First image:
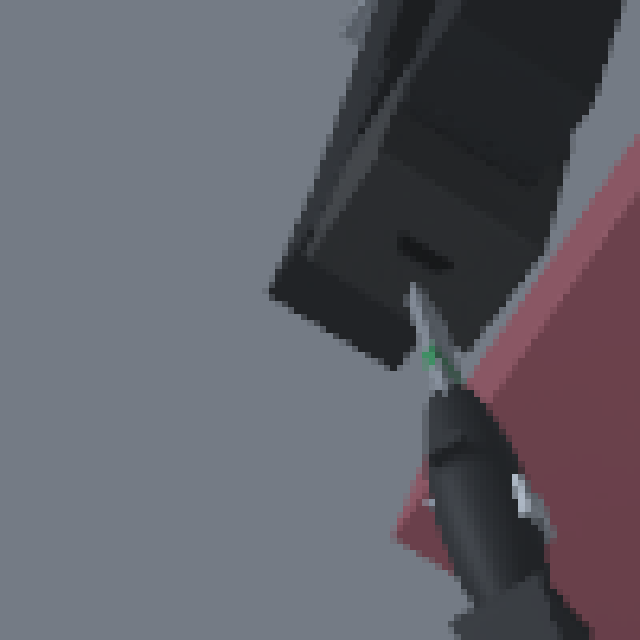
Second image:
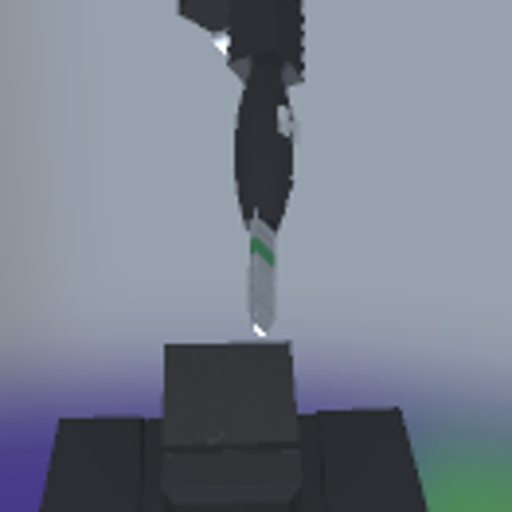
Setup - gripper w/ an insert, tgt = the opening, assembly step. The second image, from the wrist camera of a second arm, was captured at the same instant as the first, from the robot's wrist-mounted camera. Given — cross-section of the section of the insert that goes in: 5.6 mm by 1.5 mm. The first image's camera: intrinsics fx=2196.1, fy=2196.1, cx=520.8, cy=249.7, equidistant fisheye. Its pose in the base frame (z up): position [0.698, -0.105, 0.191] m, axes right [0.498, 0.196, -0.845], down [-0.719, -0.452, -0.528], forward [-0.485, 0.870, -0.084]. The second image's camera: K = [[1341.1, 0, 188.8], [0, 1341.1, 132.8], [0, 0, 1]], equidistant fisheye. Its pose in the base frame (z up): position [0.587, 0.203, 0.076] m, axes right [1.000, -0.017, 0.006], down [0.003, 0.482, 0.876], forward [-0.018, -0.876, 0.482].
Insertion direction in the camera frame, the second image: [0.00, 0.55, -0.84]
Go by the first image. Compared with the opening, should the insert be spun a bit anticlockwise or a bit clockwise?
anticlockwise
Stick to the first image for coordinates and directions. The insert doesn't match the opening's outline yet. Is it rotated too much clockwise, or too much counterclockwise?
It's rotated too much clockwise.
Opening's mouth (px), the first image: (422, 256)
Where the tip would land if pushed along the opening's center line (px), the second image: (263, 398)
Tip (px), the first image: (418, 291)
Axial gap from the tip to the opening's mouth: 12.4 mm
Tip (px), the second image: (259, 331)
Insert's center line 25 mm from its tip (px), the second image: (263, 168)
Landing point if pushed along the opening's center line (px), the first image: (441, 224)
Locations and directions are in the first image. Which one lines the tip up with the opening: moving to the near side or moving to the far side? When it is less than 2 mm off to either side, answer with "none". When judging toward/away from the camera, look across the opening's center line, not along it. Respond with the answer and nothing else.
Far side
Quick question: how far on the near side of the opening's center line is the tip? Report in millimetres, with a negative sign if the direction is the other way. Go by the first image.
4.1
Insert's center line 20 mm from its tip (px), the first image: (464, 440)
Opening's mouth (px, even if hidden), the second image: (229, 398)
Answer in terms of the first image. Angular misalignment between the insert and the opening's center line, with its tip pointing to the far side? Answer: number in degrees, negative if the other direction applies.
-2
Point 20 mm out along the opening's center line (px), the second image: (226, 292)
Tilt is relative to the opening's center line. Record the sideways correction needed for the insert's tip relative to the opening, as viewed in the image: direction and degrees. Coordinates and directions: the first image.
Right, 23°
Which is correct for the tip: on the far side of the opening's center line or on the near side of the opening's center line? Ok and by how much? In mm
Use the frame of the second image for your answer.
0.4 mm to the far side
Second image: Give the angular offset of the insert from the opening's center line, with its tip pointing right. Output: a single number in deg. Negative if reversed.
-4
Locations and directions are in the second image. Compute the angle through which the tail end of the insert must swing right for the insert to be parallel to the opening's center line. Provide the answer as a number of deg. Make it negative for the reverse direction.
-4
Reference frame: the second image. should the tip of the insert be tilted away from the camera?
no
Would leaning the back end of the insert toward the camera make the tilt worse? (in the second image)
Yes
